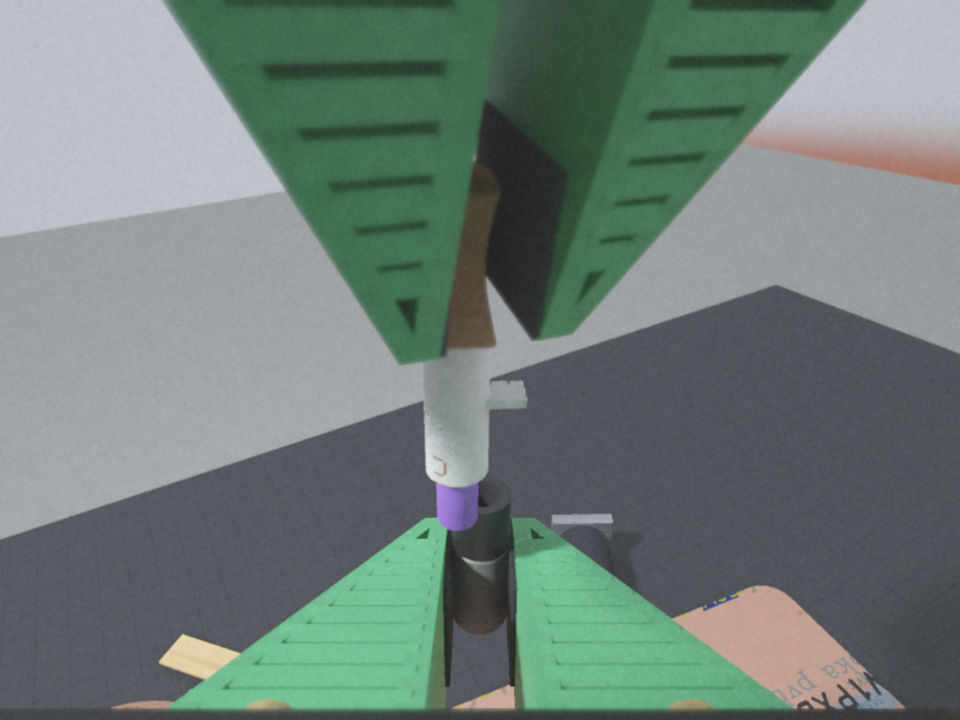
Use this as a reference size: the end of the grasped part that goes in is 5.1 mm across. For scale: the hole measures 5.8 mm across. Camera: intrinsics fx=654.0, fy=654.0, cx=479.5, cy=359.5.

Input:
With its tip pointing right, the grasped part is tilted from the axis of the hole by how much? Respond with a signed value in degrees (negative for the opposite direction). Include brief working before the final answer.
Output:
Tip at [457, 517]
30 mm back along its center line: [455, 298]
If it were straight, that would be at [455, 298]
The difference has a component of 0.0 px right
At about 9.56 px/mm, that's 0.0 / 9.56 = 0.0 mm
Its tail end leans asin(0.0 / 30) = 0° that way
Final answer: 0
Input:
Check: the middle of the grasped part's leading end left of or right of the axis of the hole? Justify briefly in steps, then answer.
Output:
Tip at [457, 517], hole at [481, 493]
Gap along the axis ≈ 4.6 mm
Pushed straight in, it lands at [457, 544]
Its miss has a component of 23.3 px left
Scale that way ≈ 7.31 px/mm
Offset = 23.3 / 7.31 = 3.2 mm
Final answer: left
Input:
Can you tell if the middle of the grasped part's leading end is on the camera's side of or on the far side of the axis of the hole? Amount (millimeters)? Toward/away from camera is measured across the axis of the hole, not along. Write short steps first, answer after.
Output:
Tip at [457, 517], hole at [481, 493]
Gap along the axis ≈ 4.6 mm
Pushed straight in, it lands at [457, 544]
Its miss has a component of 51.0 px towards the camera
Scale that way ≈ 5.05 px/mm
Offset = 51.0 / 5.05 = 10.1 mm
Final answer: camera's side, 10.1 mm
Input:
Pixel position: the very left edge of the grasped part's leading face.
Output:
[437, 517]
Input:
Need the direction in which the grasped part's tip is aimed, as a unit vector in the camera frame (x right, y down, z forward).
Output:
[-0.01, 0.88, 0.48]
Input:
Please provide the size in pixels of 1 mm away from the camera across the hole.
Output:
4.6
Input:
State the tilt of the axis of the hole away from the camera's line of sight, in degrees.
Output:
50 deg
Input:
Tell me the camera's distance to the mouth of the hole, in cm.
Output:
9.6 cm
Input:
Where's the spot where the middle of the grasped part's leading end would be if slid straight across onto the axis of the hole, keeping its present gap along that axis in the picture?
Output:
[481, 467]
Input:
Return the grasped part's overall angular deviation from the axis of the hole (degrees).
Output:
0 deg
